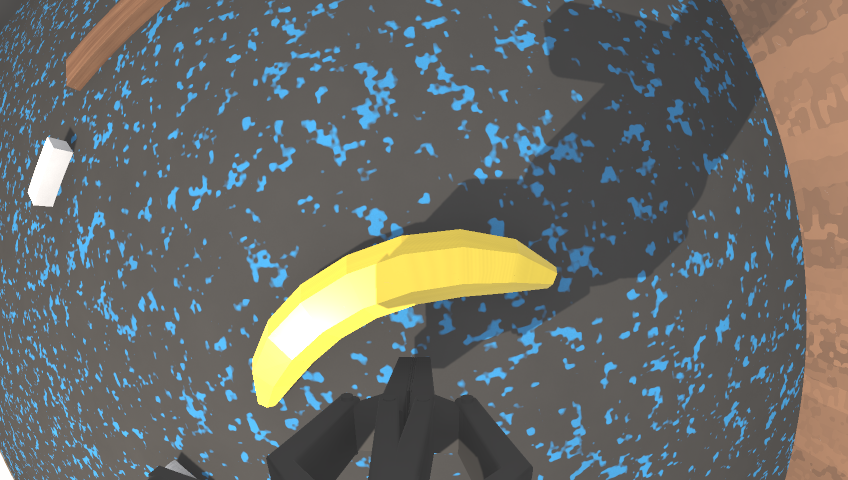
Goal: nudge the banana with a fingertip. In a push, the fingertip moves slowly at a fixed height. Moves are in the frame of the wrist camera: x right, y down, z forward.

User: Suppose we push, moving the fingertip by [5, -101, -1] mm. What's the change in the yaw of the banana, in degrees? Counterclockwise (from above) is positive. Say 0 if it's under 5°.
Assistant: 42

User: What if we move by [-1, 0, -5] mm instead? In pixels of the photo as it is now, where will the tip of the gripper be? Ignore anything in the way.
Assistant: [412, 377]

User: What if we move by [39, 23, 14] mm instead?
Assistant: [486, 400]

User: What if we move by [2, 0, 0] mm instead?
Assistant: [418, 373]

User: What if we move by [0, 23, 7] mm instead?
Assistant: [415, 407]

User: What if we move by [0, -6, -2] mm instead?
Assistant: [414, 363]

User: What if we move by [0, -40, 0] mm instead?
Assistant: [414, 295]
